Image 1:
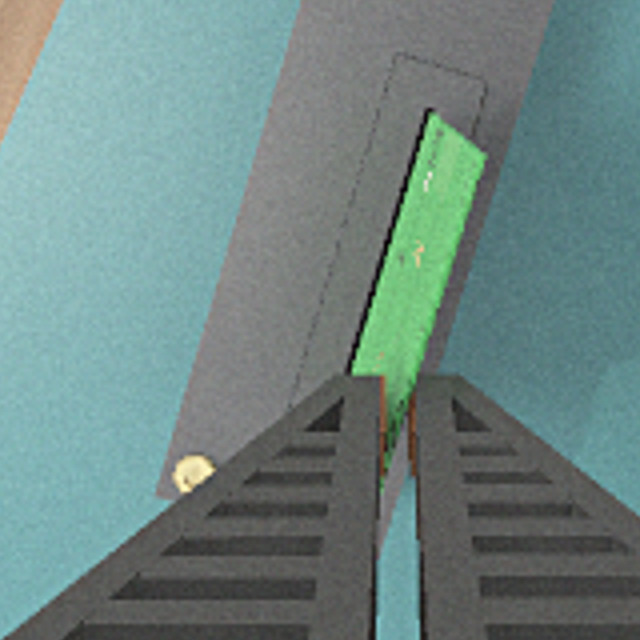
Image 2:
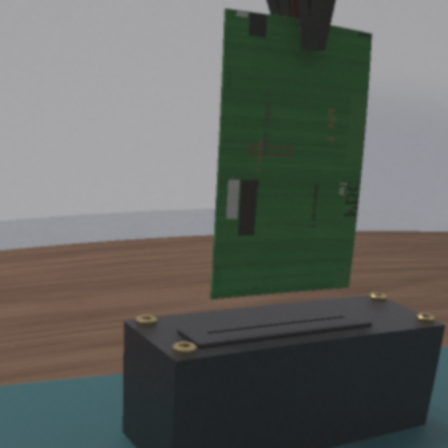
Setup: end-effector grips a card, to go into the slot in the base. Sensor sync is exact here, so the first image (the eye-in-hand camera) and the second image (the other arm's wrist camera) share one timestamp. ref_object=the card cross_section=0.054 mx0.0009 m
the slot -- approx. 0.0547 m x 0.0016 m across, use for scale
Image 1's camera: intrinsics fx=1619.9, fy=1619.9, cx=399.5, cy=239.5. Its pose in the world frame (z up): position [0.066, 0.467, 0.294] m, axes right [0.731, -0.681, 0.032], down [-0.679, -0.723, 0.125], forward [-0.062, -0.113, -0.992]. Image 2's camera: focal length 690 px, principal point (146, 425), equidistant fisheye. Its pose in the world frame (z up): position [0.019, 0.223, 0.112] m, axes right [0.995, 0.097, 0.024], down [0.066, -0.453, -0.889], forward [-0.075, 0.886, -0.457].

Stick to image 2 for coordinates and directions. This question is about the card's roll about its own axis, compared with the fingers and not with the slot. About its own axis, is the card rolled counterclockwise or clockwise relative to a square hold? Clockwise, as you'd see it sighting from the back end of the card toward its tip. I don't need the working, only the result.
clockwise
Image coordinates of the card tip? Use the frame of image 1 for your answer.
(381, 285)
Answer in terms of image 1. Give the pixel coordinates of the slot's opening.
(379, 275)
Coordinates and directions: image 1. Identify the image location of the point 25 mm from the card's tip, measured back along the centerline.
(385, 313)
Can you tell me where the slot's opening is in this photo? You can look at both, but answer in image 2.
(280, 324)
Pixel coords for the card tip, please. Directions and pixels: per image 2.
(284, 292)
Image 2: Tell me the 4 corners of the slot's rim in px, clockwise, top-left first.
(208, 331), (341, 316), (344, 317), (210, 333)
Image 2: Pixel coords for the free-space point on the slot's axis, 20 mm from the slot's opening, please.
(286, 264)
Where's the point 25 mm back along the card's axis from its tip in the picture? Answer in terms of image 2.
(291, 215)
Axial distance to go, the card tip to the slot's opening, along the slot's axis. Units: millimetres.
10.6 mm
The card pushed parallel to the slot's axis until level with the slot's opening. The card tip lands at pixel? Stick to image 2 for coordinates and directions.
(281, 324)
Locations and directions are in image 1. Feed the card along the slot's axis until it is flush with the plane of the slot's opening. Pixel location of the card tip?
(379, 275)
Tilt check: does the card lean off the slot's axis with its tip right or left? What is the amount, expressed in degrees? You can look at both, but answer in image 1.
0.1° left
